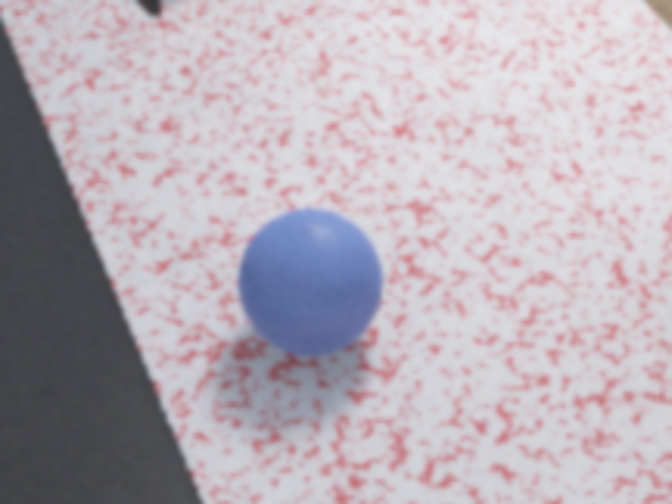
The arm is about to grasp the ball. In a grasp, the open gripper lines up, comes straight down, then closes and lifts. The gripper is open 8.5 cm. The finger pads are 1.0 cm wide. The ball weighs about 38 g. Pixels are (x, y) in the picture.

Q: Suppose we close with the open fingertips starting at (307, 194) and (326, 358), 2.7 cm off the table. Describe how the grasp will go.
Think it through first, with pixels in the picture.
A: Way in: clear.
The fingers overlap it by 2.3 cm from their tips.
Width at the pads: 4.9 cm
Once gripped, the pads press on it about 10° from head-on.
Weight: about 38 g
Center of mass: (310, 282), 0.2 cm horizontally from the middle of where it's gripped
The pads can hold that.
Answer: It's held firmly, and lifts cleanly.
